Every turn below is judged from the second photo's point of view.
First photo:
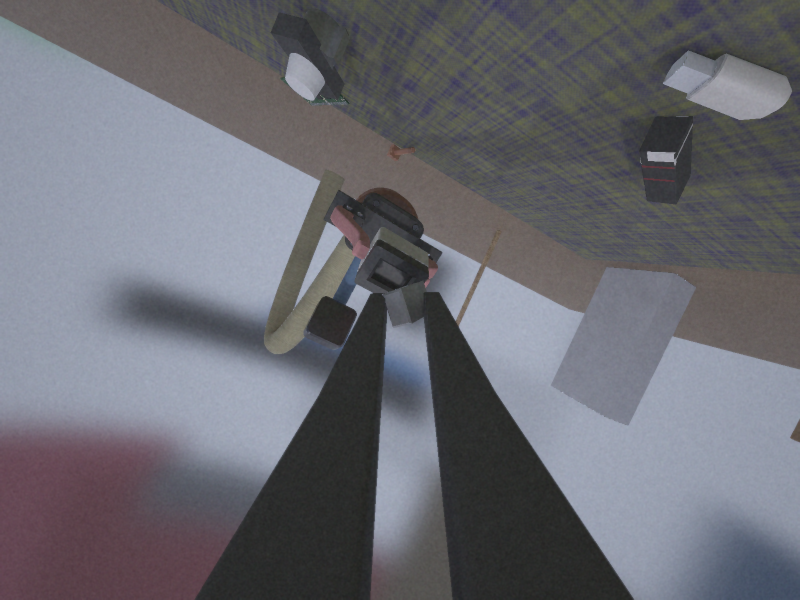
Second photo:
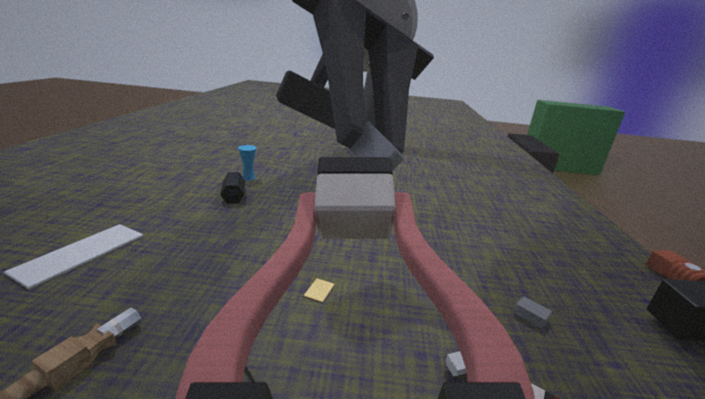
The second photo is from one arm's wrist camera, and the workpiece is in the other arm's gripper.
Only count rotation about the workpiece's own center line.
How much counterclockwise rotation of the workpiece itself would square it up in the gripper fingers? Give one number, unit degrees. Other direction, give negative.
18
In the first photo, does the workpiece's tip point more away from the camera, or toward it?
Away
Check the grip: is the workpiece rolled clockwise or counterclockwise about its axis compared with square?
Clockwise
